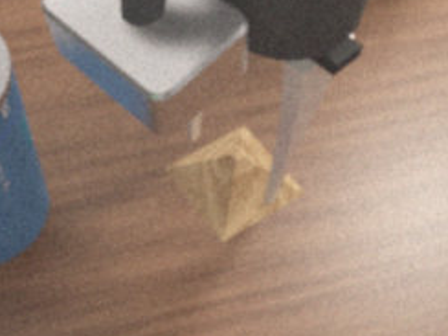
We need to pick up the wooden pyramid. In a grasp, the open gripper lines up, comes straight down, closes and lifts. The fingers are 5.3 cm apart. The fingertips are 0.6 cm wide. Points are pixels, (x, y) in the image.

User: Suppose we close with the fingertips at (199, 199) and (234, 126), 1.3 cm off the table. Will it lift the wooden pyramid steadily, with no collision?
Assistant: No
